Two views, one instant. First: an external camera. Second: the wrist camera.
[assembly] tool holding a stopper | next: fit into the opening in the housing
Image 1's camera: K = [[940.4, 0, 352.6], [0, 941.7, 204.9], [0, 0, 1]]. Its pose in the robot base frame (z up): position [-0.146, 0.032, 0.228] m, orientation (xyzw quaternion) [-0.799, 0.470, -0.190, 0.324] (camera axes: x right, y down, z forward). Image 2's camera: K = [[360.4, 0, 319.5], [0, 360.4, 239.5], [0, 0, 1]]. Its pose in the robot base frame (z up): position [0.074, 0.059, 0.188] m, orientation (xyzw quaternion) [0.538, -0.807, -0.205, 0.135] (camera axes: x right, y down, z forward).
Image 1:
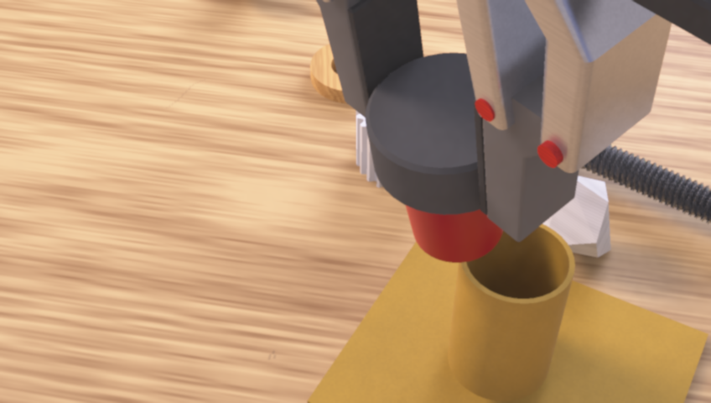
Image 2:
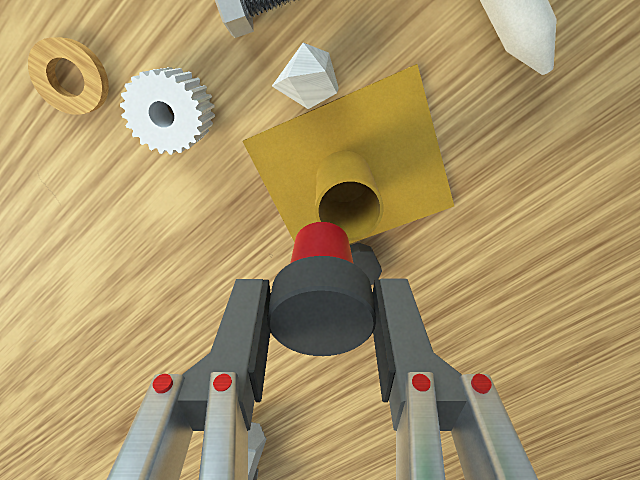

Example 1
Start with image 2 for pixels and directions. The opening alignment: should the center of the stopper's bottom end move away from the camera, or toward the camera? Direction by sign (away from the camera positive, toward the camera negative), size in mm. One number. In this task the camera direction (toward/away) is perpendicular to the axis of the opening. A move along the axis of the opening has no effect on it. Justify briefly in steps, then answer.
Image 2: tip at (321, 243), opening at (349, 210)
Image 1: tip at (457, 225), opening at (517, 258)
Let g be the gap along the axis, d the offset away from image 2's camera, and s the offset to the right in image 2
s ≈ -12.7 mm
In image 2 it looks 11.5 mm out along the axis: 0.41 g + 0.91 d + 0.09 s = 11.5
In image 1 it looks 5.3 mm out along the axis: 0.67 g - 0.63 d - 0.39 s = 5.3
Solving: g = 9.5 mm, d = 9.6 mm
=> -9.6
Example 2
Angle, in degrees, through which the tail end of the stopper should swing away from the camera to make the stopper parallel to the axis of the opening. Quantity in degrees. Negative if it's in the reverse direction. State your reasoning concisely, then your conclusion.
If it were straight, the stopper would be seen about 29° from end-on
It's seen about 39° from end-on
Its tail end leans 39 - 29 = 10° away from the camera, so its tip points toward the camera
=> -10
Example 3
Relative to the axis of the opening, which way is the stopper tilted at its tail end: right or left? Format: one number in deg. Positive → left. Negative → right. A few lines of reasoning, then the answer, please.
Tip at (321, 243)
30 mm back along its center line: (321, 297)
If it were straight, that would be at (321, 285)
The difference has a component of 1.6 px left
At about 2.85 px/mm, that's 1.6 / 2.85 = 0.6 mm
Its tail end leans asin(0.6 / 30) = 1° that way, so its tip points right
=> 1
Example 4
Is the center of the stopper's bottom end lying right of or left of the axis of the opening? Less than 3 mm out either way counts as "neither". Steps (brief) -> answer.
Tip at (321, 243), opening at (349, 210)
Gap along the axis ≈ 9.7 mm
Pushed straight in, it lands at (321, 233)
Its miss has a component of 29.2 px left
Scale that way ≈ 2.3 px/mm
Offset = 29.2 / 2.3 = 12.7 mm
=> left
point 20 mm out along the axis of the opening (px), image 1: (527, 203)
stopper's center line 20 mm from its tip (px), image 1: (453, 174)
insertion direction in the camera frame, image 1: [0.00, 0.70, 0.72]
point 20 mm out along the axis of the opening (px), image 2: (352, 232)
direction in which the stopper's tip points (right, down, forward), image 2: [0.01, -0.62, 0.78]
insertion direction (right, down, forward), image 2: [0.00, -0.48, 0.88]
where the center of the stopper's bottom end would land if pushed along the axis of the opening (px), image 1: (454, 250)
